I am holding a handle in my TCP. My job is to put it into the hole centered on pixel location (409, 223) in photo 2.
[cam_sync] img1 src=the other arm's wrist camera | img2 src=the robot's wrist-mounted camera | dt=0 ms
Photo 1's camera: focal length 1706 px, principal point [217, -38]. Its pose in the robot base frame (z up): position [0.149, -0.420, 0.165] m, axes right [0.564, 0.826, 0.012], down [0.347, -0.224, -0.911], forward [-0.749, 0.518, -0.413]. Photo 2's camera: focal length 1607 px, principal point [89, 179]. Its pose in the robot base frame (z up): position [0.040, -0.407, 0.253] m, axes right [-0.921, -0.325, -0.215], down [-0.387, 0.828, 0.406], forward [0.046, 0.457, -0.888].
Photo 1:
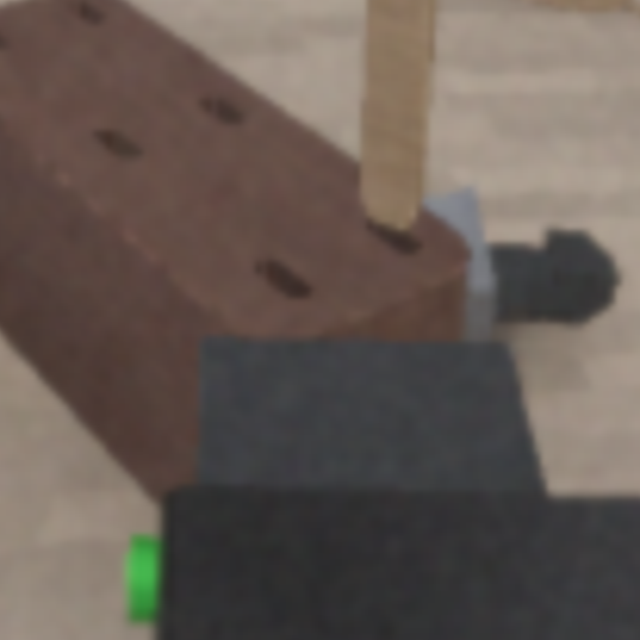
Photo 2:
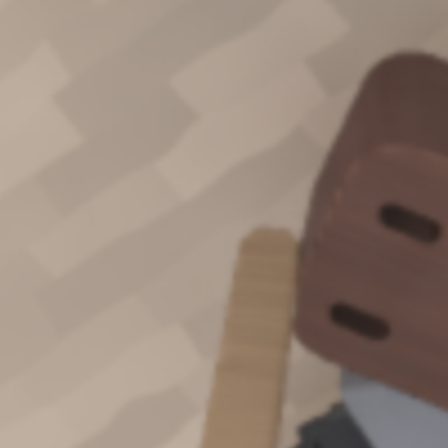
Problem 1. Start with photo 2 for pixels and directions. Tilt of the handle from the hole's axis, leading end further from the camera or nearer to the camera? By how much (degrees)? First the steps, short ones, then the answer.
If it were straight, the handle would be seen about 27° from end-on
It's seen about 30° from end-on
Its tail end leans 30 - 27 = 3° further from the camera, so its leading end points nearer to the camera
Final answer: nearer, 3 degrees
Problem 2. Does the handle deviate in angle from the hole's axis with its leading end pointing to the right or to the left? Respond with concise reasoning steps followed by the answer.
Leading end at [273, 232]
30 mm back along its center line: [253, 357]
If it were straight, that would be at [244, 344]
The difference has a component of 11.1 px to the right
At about 8.55 px/mm, that's 11.1 / 8.55 = 1.3 mm
Its tail end leans asin(1.3 / 30) = 2° that way, so its leading end points to the left
Final answer: left
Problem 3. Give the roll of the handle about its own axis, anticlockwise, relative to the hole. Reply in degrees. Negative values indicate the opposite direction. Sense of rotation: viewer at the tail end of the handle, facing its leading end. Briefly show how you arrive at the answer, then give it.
Across its leading end, its midline runs from [254, 230] to [291, 234]
Matched to the hole, that would run from [255, 226] to [290, 239]
So it's rolled about 18° anticlockwise
Final answer: 18
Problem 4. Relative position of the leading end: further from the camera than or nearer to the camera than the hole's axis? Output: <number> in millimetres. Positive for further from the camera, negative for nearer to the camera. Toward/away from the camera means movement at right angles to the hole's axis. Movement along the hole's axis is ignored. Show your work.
Photo 2: leading end at [273, 232], hole at [409, 223]
Photo 1: leading end at [389, 221], hole at [282, 278]
Let g be the gap along the axis, d the offset away from photo 2's camera, and s the offset to the right in photo 2
s ≈ -18.2 mm
In photo 2 it looks 2.9 mm out along the axis: 0.43 g + 0.9 d + 0.08 s = 2.9
In photo 1 it looks 6.9 mm out along the axis: 0.82 g + 0.45 d + 0.35 s = 6.9
Solving: g = 18.3 mm, d = -3.9 mm
Final answer: -3.9
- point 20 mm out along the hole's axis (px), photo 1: [287, 141]
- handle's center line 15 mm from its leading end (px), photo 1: [395, 101]
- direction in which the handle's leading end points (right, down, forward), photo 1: [-0.02, 0.94, 0.35]
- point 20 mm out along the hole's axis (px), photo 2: [404, 288]
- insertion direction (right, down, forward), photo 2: [0.22, -0.41, 0.89]
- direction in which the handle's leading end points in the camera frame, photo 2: [0.18, -0.46, 0.87]
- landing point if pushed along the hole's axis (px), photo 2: [287, 177]
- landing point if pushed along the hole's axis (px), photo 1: [380, 353]
